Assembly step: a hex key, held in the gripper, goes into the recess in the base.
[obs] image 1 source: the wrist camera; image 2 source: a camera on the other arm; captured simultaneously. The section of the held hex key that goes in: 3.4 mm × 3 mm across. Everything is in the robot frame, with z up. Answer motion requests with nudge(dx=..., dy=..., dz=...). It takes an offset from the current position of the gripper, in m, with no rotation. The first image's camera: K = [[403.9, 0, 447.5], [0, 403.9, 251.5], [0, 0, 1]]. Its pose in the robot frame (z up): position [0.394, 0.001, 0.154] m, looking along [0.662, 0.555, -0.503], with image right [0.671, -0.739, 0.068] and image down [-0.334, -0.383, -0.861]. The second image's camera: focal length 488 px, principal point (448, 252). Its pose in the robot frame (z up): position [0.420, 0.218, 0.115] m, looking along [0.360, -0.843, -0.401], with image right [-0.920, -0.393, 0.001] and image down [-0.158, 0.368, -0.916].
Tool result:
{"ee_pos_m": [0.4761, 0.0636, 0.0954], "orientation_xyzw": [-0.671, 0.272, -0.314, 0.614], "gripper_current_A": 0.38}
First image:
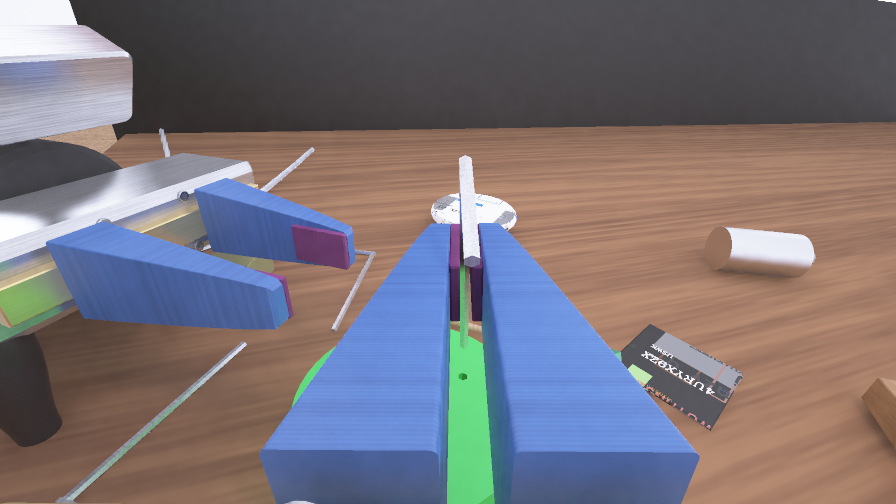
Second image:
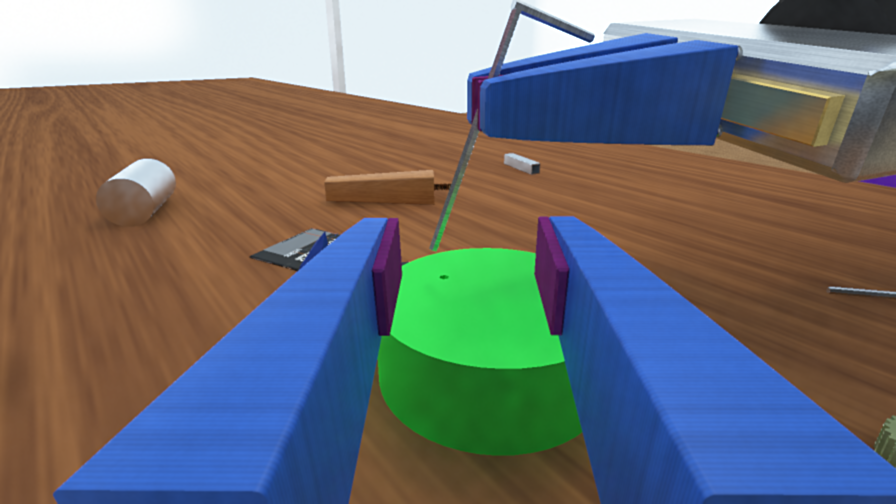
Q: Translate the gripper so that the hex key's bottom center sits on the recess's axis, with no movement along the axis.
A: nudge(dx=-0.0029, dy=-0.0033, dz=0.0000)

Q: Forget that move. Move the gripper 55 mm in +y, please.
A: nudge(dx=0.0000, dy=0.0550, dz=0.0000)
